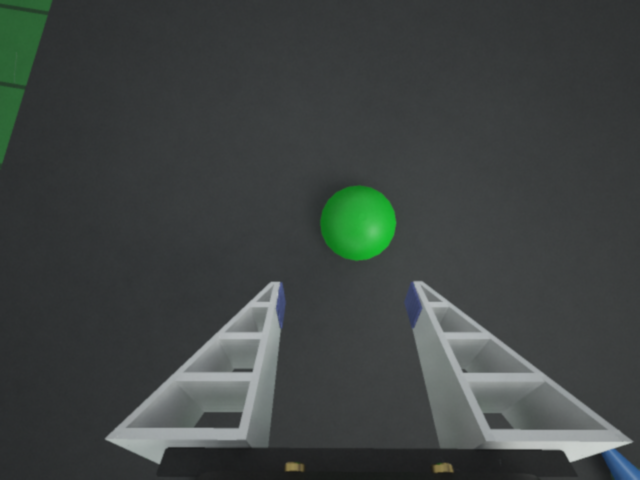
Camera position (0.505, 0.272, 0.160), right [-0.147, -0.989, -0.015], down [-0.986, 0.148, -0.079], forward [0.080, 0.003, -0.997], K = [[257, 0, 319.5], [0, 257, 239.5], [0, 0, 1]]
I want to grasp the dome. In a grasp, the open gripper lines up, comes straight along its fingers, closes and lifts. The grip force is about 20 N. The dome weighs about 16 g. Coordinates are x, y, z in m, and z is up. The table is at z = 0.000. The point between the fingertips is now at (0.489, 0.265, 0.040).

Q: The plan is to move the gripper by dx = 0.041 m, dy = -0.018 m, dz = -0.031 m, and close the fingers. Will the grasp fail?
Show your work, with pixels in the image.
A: Open fingertips: (312, 213) and (408, 212)
Their height above the table: 0.009 m
Way in: clear.
The fingers overlap it by 0.020 m from their tips.
Width at the pads: 0.044 m
Once gripped, the pads press on it about 15° from head-on.
Weight: about 16 g
Center of mass: (359, 221)
The pads can hold that.
Answer: No

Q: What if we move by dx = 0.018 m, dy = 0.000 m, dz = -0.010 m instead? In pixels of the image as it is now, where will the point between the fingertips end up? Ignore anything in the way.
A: (338, 254)

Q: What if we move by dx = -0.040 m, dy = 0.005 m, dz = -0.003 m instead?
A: (348, 379)
